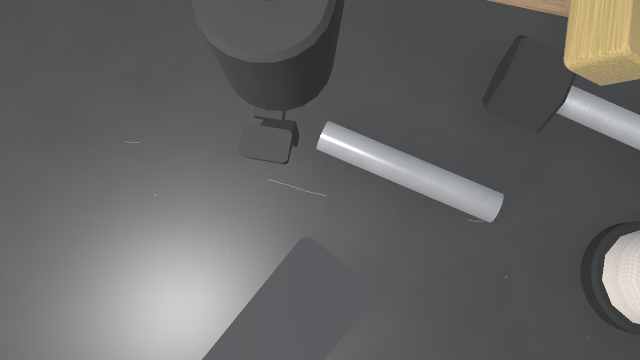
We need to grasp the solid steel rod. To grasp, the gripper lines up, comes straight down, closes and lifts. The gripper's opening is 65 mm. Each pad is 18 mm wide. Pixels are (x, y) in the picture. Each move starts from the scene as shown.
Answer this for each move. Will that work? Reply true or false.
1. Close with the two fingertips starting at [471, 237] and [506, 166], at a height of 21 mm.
false
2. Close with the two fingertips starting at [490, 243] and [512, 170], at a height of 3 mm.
false
